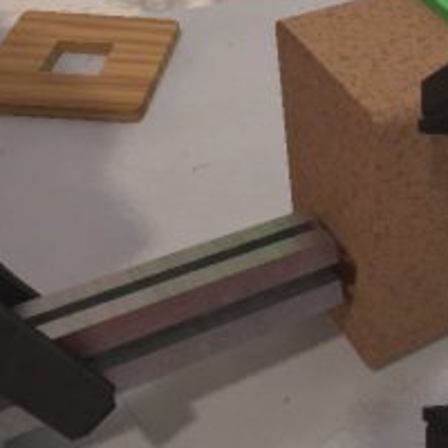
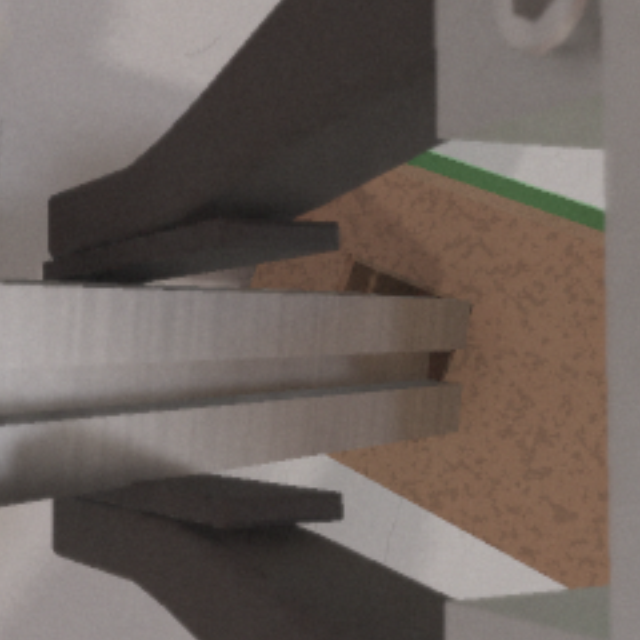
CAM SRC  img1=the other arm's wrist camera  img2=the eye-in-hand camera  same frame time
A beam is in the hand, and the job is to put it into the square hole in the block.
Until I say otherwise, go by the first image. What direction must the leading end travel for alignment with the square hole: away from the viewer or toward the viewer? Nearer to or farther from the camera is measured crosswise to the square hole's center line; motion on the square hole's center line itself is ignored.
away
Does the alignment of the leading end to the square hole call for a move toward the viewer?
no
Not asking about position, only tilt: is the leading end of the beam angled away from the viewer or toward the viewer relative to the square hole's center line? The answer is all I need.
away
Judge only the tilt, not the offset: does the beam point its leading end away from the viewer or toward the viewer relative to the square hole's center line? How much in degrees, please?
2° away
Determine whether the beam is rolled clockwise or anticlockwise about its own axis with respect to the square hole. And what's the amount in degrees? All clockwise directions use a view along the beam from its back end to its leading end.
18° anticlockwise
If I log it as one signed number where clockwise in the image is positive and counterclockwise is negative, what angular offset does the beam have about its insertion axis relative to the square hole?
-18°
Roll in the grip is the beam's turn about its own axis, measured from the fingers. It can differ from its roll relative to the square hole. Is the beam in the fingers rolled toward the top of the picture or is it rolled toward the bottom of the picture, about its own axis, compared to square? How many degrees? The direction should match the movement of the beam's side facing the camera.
7° down
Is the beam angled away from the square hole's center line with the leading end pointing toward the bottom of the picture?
yes
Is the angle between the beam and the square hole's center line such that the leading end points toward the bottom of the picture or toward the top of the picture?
down
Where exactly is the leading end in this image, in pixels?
(321, 256)
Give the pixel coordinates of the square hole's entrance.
(335, 265)
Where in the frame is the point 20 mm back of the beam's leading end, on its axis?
(228, 290)
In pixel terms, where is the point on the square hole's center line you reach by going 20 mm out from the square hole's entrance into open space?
(246, 303)
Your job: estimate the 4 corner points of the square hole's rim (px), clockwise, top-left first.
(315, 214), (354, 264), (355, 315), (319, 266)
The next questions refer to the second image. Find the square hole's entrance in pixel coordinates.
(382, 346)
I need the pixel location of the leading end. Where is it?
(402, 360)
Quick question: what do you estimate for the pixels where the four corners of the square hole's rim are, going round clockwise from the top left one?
(351, 260), (465, 308), (414, 434), (307, 380)
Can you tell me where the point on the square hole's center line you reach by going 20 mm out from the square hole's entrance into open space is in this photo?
(292, 345)
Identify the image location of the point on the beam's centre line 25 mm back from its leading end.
(294, 365)
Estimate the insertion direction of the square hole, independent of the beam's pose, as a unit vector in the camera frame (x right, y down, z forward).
[0.69, -0.01, 0.73]
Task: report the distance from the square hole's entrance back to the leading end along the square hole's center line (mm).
3.0
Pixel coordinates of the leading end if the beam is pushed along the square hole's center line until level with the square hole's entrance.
(414, 359)
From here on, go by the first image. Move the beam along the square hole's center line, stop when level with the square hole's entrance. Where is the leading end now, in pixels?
(334, 250)
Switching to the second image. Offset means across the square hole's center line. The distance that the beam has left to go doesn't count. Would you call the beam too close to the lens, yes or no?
Yes
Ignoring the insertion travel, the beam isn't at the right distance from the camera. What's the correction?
Move it farther from the camera.
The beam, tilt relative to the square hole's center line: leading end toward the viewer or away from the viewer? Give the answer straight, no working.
away
